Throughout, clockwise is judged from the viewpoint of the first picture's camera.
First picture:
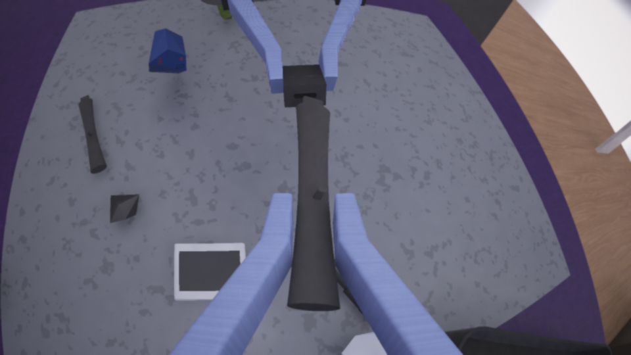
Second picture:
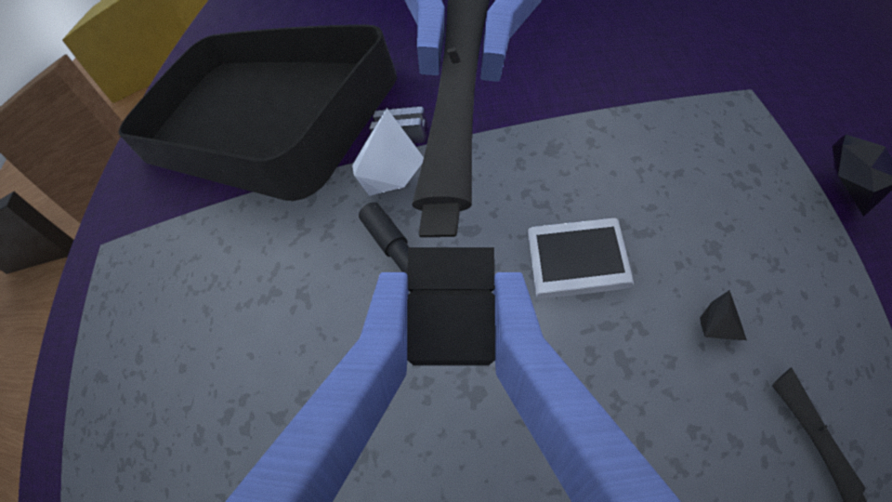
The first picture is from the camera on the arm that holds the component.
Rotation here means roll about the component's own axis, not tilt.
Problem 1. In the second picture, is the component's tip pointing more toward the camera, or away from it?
Toward
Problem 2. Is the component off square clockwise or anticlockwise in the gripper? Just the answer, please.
Clockwise
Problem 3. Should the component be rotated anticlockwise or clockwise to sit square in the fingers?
Anticlockwise
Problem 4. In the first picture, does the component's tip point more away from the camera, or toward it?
Away
